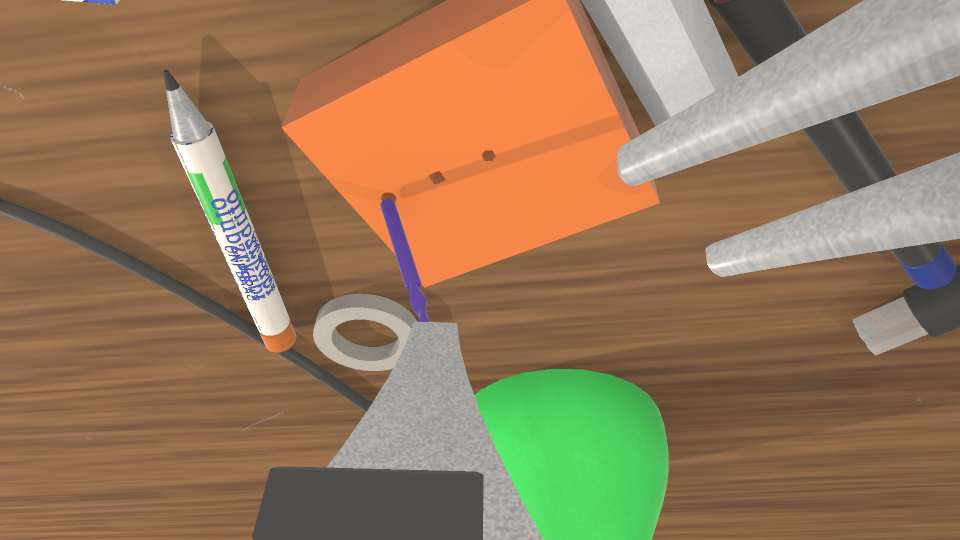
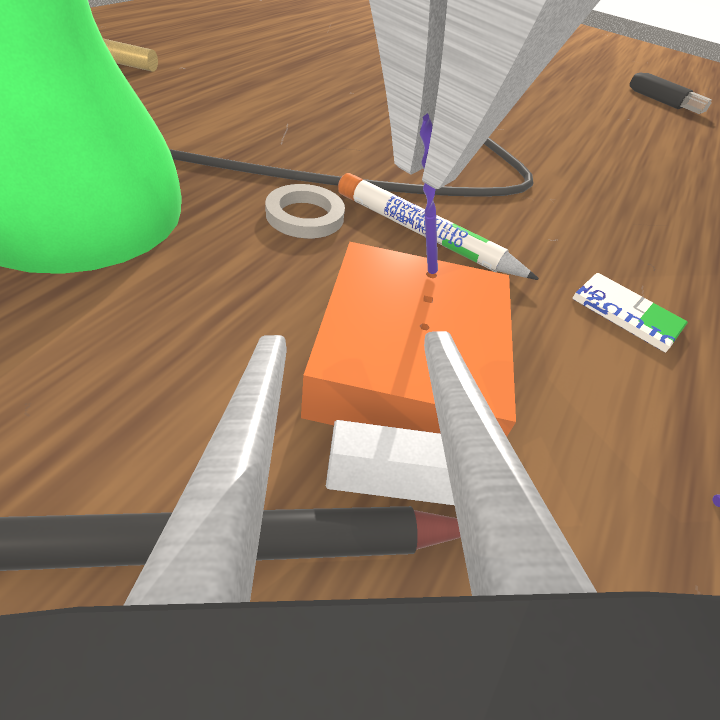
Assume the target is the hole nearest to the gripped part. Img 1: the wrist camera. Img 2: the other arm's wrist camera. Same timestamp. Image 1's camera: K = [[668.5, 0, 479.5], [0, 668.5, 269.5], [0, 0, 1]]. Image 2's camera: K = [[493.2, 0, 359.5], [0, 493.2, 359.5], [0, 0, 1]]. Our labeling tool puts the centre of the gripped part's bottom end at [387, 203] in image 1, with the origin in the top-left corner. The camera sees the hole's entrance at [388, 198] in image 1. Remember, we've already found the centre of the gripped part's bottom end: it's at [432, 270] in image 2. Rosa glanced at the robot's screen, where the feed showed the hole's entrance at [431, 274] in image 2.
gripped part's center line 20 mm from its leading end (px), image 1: [409, 271]
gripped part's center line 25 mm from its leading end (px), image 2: [430, 211]
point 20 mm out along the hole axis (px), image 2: [447, 220]
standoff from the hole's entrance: 2 mm
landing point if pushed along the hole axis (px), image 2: [431, 274]
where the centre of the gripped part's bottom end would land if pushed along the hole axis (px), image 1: [388, 198]
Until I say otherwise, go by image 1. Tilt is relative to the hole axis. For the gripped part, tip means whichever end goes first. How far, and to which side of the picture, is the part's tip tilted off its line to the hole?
20° to the left
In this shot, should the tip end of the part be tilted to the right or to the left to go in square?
It should be tilted to the right.
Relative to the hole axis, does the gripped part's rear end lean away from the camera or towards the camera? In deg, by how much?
0 degrees
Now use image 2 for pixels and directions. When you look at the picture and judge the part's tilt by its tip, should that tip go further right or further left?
The tip should go further left.
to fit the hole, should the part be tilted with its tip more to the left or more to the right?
left
